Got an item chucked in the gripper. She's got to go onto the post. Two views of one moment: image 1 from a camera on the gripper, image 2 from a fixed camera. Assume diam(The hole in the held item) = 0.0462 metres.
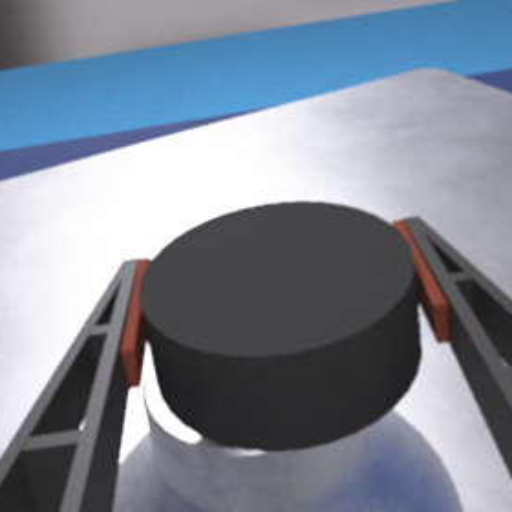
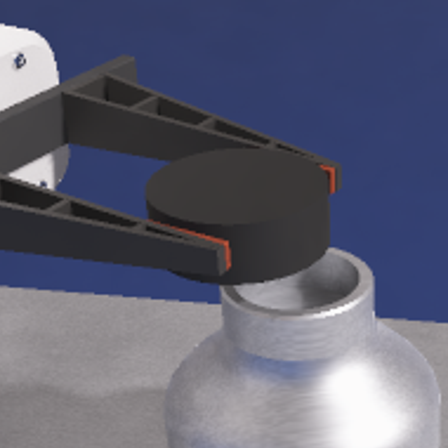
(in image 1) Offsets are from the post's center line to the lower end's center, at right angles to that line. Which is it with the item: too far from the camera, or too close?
Too close to the camera, 13 mm.

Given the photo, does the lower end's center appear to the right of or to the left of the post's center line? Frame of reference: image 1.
Right

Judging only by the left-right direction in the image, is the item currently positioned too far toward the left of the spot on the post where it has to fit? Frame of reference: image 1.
No
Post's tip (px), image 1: x=247, y=367
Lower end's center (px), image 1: x=286, y=347
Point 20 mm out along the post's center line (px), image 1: x=233, y=284
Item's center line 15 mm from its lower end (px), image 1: x=276, y=278
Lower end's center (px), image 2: x=241, y=242
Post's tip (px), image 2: x=296, y=278
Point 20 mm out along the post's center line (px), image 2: x=293, y=215
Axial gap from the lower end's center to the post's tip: 13 mm
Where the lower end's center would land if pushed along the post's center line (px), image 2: x=244, y=281
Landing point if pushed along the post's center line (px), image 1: x=294, y=403

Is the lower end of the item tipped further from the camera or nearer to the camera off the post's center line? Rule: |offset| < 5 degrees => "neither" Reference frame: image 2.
neither
